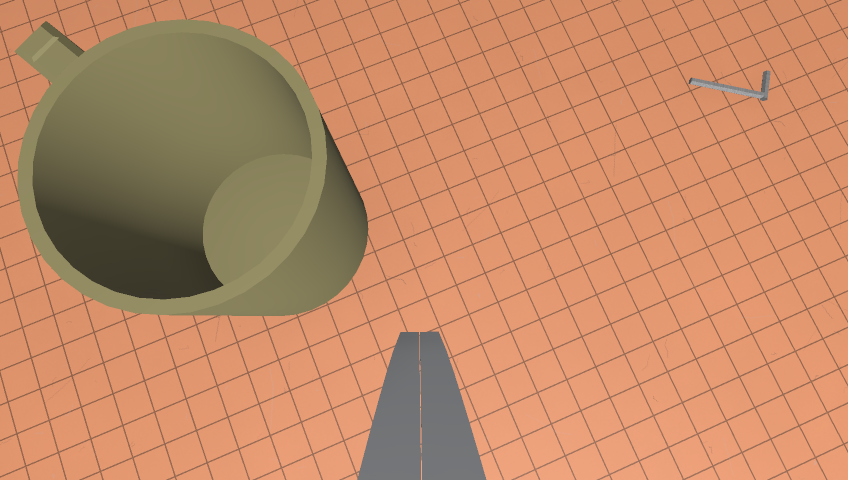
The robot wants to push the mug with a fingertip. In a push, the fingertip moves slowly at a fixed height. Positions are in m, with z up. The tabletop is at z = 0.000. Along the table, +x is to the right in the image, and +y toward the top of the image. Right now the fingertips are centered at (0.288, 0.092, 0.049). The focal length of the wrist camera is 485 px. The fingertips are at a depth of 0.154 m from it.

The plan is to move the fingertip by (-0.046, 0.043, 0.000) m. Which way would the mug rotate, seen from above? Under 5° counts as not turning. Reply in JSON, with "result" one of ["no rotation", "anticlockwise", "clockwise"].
{"result": "anticlockwise"}
